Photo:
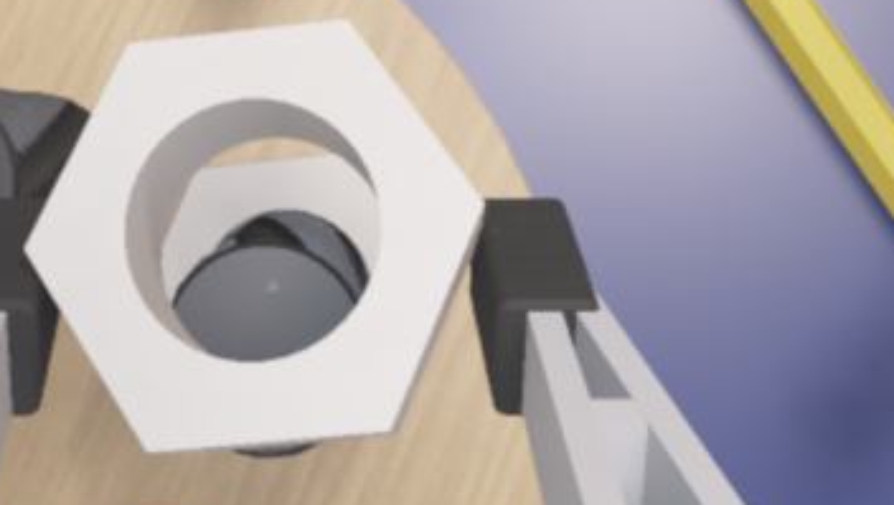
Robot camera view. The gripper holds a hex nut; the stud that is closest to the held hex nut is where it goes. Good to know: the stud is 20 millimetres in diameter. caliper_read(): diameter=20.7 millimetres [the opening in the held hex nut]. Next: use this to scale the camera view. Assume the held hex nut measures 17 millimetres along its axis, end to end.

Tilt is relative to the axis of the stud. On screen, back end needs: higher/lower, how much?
Lower, 12°
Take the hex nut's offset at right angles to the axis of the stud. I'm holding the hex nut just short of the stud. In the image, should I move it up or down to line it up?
down
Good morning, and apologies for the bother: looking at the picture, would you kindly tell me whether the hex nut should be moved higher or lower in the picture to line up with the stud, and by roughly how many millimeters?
Lower, by 8.8 mm
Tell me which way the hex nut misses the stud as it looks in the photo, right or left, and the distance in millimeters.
Right, 1.2 millimeters
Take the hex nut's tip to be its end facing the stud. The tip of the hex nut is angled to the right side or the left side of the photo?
It is angled to the right side.
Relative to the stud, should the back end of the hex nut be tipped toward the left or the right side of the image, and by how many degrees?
Toward the right side, 3 degrees
